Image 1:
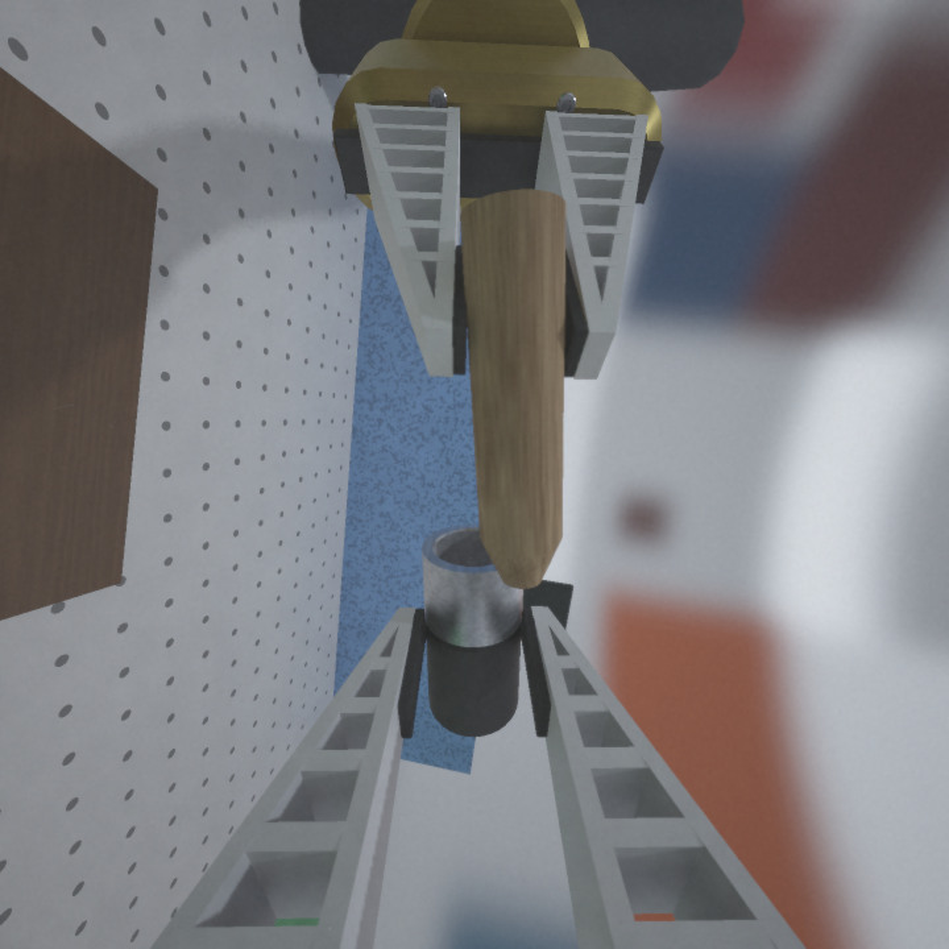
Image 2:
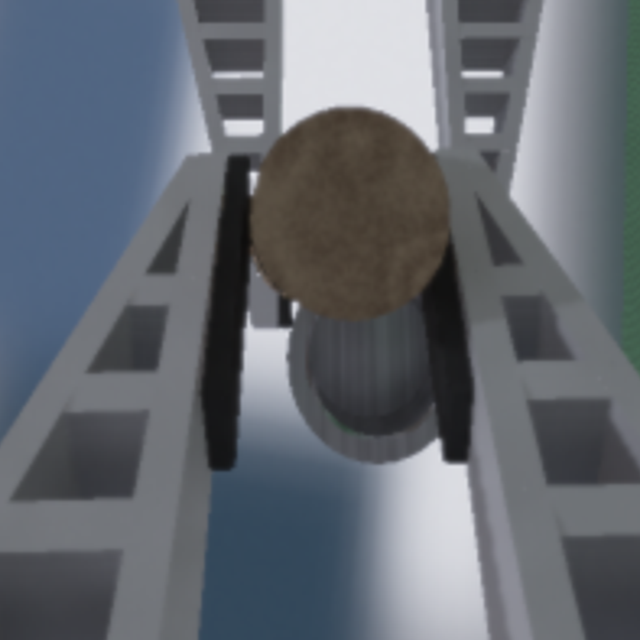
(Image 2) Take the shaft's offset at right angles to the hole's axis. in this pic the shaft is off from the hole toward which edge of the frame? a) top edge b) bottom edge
a

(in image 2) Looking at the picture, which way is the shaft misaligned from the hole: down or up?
Up

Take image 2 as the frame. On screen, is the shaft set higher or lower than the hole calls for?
higher

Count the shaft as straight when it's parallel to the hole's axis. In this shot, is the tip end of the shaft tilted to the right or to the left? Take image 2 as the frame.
It's tilted to the left.

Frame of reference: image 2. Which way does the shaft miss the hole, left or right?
left
